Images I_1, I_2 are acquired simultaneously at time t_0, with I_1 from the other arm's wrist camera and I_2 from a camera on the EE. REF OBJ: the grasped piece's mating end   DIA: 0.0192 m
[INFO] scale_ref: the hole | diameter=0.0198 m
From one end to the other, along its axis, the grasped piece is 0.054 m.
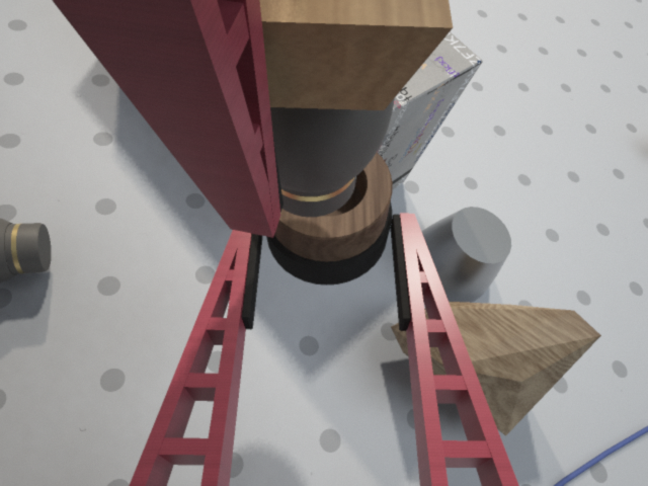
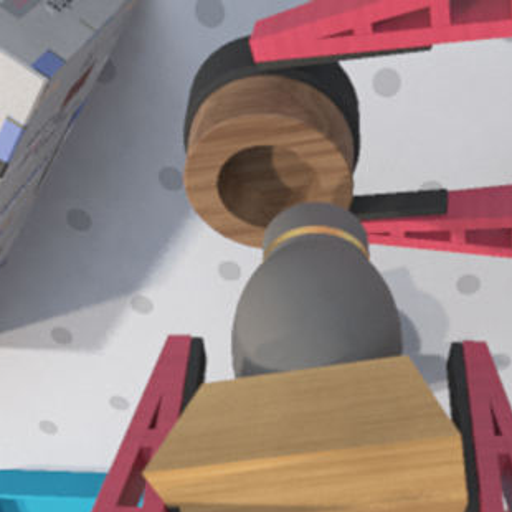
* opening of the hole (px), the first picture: (327, 182)
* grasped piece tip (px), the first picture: (310, 180)
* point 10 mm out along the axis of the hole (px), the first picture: (327, 155)
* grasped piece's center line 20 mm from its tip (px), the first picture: (310, 114)
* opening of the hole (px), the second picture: (269, 189)
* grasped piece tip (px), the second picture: (316, 242)
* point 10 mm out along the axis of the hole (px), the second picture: (266, 225)
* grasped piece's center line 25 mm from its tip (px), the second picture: (317, 346)
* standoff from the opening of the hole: 12.2 mm
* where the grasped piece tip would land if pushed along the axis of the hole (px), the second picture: (317, 197)
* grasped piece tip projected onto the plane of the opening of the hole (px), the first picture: (311, 211)
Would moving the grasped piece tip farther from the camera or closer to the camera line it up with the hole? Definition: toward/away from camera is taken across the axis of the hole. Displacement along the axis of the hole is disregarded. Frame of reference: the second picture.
closer
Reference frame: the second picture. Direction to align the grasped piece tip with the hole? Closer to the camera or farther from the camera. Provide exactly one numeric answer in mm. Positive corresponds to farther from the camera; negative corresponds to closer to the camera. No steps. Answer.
-1.1
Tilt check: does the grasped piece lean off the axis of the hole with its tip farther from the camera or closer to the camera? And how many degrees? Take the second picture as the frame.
1.8° farther
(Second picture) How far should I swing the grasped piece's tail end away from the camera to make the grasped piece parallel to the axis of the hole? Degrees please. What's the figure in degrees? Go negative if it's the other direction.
1.8
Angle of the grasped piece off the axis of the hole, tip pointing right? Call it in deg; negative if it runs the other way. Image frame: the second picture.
-1.2
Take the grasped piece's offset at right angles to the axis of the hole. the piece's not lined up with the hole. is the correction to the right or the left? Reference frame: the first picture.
to the right
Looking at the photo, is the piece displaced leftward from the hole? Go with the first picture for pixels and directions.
Yes
